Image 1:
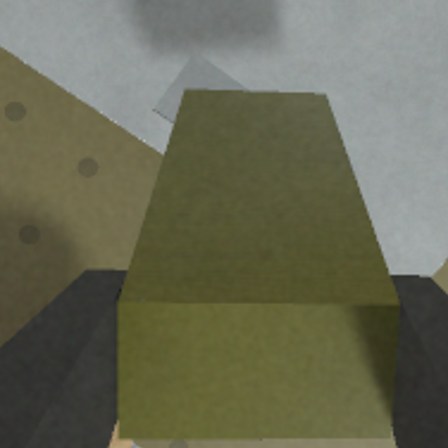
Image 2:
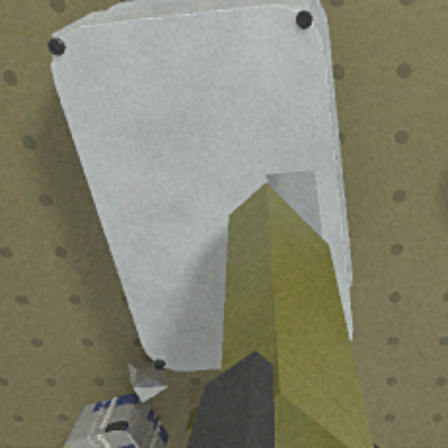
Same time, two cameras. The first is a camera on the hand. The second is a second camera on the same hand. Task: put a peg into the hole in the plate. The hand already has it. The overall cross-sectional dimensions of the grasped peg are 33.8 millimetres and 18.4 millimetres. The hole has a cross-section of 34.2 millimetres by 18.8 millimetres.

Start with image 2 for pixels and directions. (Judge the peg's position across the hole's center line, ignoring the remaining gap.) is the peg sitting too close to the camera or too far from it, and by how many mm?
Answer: too close to the camera, 2.3 mm
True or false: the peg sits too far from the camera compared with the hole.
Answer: False
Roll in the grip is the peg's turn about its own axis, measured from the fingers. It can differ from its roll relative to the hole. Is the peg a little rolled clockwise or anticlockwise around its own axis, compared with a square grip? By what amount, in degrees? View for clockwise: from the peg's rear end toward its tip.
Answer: 0°
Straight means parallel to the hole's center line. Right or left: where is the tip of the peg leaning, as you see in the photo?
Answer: left
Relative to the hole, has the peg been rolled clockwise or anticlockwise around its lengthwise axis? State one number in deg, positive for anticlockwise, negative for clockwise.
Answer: 34
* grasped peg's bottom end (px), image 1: x=254, y=127
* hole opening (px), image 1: x=227, y=117
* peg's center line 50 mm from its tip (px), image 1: x=255, y=198
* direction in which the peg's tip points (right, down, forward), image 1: [-0.09, -0.23, 0.97]
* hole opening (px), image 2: x=295, y=213
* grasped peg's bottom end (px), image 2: x=280, y=230
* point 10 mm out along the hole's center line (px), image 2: x=294, y=224
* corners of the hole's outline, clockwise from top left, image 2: x=265, y=174, x=314, y=170, x=324, y=250, x=278, y=253
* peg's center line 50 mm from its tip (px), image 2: x=287, y=304
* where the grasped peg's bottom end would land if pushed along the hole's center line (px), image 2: x=284, y=206
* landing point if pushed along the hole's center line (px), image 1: x=247, y=113
